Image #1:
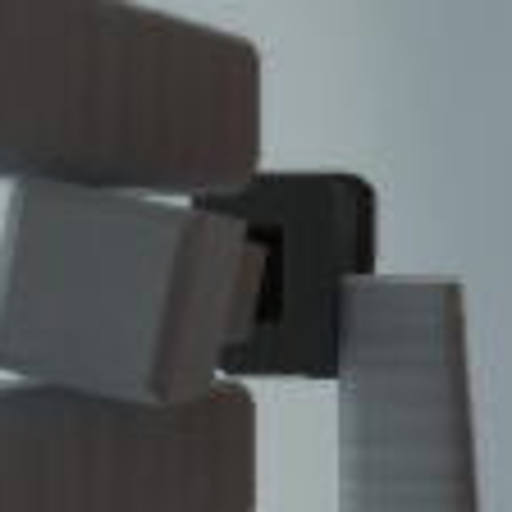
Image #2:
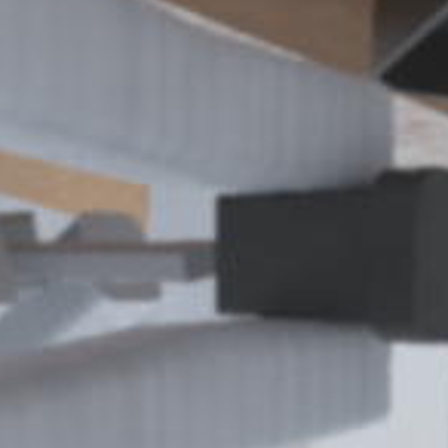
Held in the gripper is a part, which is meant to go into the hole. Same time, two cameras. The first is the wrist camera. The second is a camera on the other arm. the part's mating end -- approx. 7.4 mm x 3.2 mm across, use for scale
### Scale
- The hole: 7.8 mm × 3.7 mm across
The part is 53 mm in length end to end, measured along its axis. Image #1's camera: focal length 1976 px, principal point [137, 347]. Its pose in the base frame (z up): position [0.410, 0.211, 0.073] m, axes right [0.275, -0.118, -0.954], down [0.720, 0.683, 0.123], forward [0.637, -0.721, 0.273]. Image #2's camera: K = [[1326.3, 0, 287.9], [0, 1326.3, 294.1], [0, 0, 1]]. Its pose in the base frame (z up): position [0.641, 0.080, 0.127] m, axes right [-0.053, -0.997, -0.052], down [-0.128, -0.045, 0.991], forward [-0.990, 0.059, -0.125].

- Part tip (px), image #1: [237, 289]
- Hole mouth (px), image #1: [260, 273]
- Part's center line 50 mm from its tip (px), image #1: [99, 289]
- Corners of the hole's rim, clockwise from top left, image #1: [239, 225], [283, 225], [282, 321], [237, 321]
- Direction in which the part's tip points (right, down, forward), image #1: [0.20, -0.03, 0.98]
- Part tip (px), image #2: [210, 261]
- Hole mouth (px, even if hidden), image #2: [274, 255]
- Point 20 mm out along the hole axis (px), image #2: [146, 254]
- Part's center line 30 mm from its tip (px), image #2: [42, 259]
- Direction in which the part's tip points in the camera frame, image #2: [0.71, 0.03, -0.71]
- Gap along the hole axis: 7.9 mm
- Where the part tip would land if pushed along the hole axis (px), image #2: [264, 262]
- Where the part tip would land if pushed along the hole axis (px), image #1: [252, 289]
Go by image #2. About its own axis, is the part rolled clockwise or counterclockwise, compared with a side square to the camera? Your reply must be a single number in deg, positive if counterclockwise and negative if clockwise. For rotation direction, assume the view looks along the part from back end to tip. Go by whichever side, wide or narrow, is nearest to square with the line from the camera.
-12
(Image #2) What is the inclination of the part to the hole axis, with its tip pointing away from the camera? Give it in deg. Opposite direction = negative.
0
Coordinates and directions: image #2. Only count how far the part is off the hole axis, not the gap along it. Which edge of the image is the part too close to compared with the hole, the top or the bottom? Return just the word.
bottom
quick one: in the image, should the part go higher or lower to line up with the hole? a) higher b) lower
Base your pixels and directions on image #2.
a
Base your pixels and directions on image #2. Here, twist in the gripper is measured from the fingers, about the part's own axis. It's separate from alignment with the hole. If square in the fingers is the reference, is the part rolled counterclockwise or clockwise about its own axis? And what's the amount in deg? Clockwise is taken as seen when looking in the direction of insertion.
Clockwise, 11 deg
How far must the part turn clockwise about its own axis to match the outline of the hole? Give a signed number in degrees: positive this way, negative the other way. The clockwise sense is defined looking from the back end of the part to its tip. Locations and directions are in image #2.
-11
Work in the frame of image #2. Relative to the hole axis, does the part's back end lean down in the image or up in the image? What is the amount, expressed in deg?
0 deg
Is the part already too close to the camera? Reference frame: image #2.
Yes
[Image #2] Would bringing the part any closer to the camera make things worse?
Yes
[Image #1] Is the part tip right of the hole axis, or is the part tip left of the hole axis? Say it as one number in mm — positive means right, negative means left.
-0.7
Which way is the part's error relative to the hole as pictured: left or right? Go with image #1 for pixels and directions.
Left
